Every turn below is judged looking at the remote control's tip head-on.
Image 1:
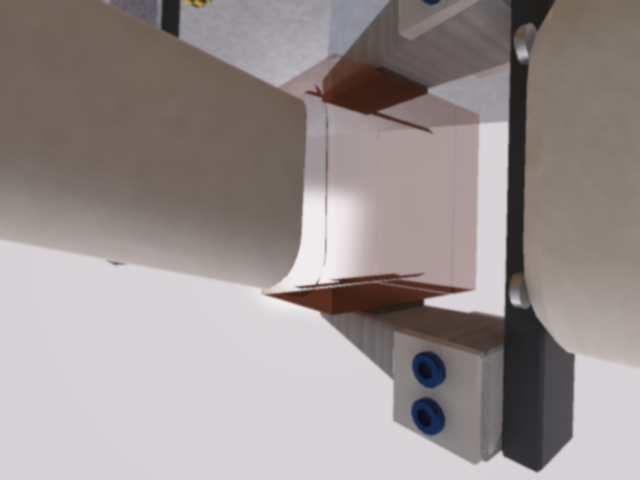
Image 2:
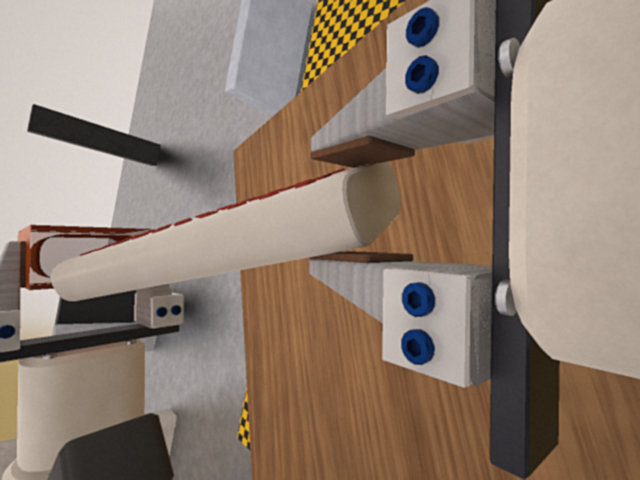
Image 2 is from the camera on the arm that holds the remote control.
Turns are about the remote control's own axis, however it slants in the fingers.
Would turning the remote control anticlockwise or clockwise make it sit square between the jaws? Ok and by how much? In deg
anticlockwise, 19 degrees
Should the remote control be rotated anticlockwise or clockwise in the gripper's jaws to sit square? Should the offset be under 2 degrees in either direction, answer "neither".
anticlockwise
